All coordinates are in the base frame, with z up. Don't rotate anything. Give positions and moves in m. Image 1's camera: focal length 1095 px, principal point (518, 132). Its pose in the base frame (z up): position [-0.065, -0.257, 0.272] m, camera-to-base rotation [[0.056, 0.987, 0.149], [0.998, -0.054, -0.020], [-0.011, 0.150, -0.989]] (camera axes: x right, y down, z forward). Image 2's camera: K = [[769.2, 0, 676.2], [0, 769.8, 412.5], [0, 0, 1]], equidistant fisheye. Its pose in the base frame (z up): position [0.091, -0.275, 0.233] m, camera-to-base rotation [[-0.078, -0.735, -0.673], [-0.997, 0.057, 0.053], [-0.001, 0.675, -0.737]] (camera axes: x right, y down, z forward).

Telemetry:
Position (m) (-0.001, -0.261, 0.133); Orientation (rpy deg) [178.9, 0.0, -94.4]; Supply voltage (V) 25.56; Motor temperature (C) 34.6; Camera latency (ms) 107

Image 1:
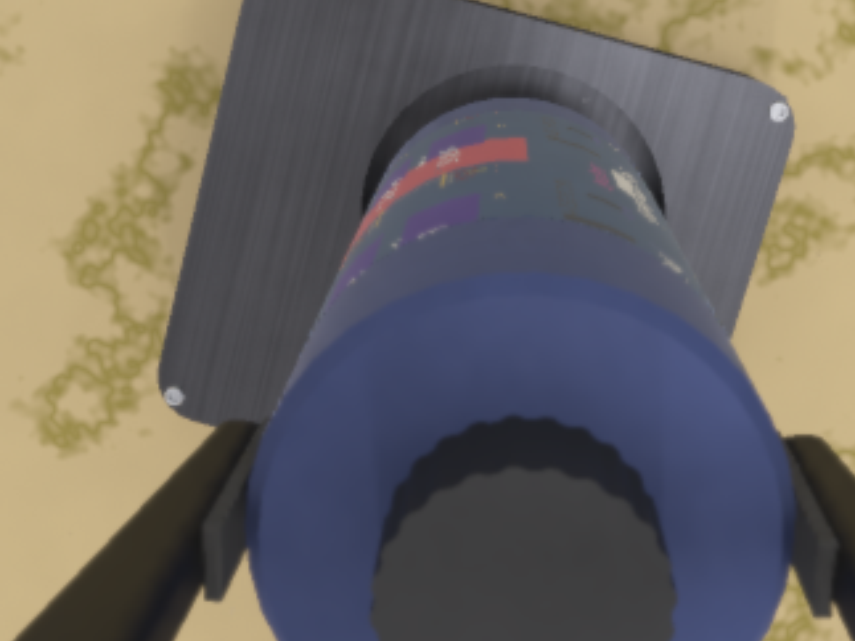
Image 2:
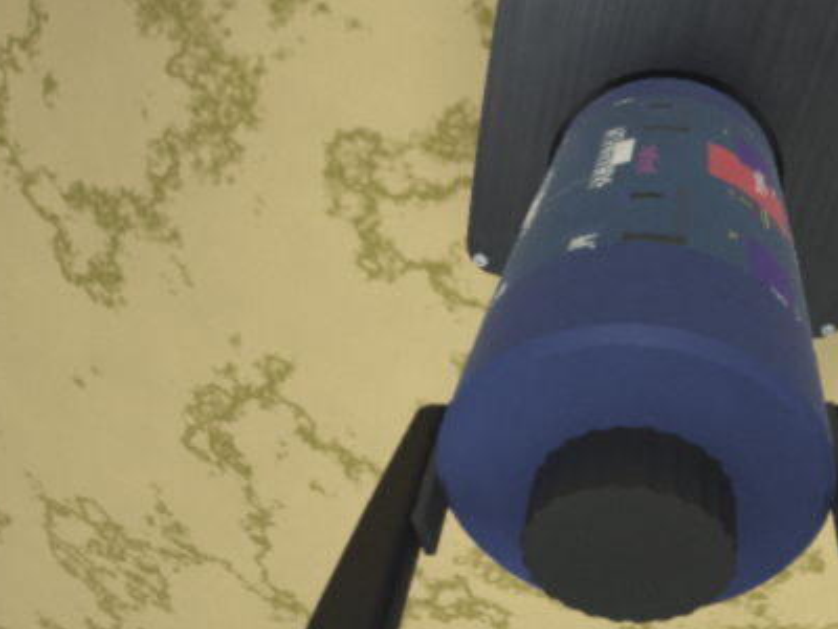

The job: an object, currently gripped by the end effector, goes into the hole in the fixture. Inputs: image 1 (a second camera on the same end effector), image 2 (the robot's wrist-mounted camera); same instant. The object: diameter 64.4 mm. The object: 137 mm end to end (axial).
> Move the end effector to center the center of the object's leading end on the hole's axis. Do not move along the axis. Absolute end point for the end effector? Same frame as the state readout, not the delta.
(-0.004, -0.261, 0.133)
